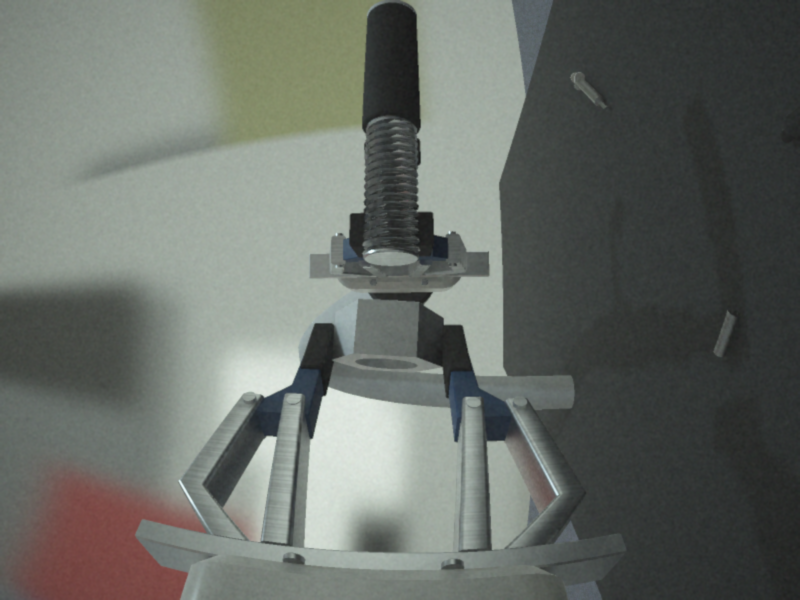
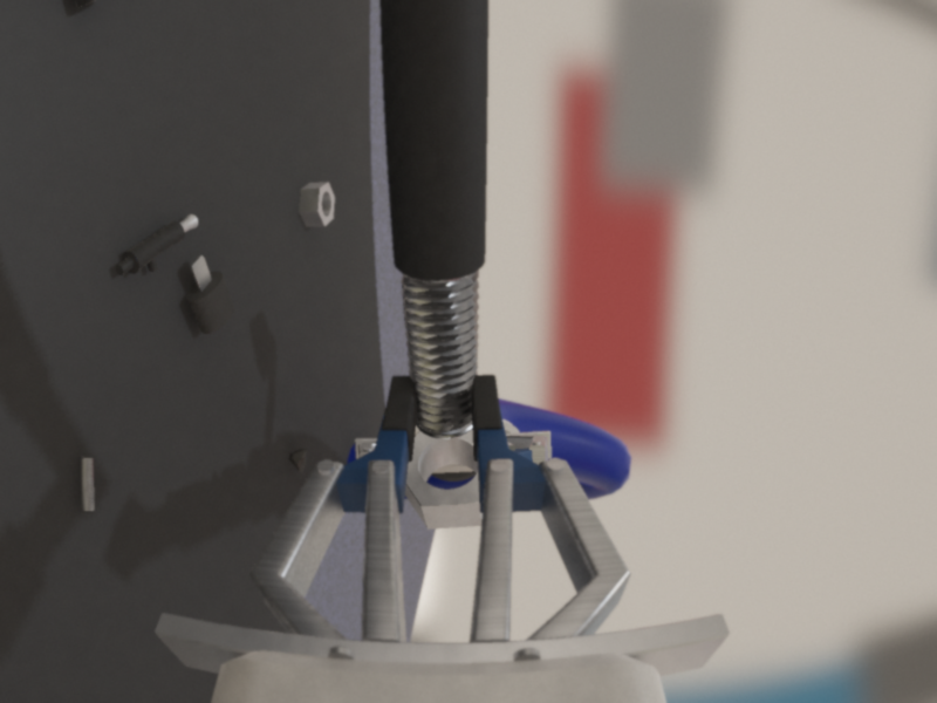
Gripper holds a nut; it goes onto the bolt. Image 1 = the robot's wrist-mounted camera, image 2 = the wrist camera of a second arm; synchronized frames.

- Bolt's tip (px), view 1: (391, 259)
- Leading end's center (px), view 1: (389, 314)
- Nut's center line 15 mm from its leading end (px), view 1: (387, 350)
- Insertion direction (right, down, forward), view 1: [-0.01, -0.99, 0.17]
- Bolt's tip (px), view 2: (445, 418)
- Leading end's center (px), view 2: (448, 462)
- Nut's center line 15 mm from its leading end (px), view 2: (452, 481)
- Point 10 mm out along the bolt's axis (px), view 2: (446, 437)
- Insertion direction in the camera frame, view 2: [0.00, -0.82, -0.58]
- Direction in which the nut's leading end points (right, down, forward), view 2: [-0.06, -0.72, -0.69]
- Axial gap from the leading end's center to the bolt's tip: 22.7 mm
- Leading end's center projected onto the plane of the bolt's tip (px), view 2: (447, 421)
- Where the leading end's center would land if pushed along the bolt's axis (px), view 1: (389, 260)
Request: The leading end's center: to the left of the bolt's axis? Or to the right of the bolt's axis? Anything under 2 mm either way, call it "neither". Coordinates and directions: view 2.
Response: neither
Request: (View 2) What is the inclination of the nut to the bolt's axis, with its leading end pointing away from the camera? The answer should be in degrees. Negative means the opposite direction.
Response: -8
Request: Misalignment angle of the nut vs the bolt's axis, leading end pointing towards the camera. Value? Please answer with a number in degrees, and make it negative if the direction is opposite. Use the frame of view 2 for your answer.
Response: 8
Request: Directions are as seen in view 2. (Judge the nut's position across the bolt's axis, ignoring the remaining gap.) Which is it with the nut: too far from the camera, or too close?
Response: Too close to the camera, 1.8 mm.
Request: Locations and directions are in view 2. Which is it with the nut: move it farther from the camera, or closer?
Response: Move it farther from the camera, 1.8 mm.
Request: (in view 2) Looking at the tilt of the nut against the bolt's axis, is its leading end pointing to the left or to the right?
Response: Left
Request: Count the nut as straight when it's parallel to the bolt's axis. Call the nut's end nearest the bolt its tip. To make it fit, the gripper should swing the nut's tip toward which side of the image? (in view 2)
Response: Right
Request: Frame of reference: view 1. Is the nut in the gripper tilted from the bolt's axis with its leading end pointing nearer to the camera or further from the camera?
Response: Further
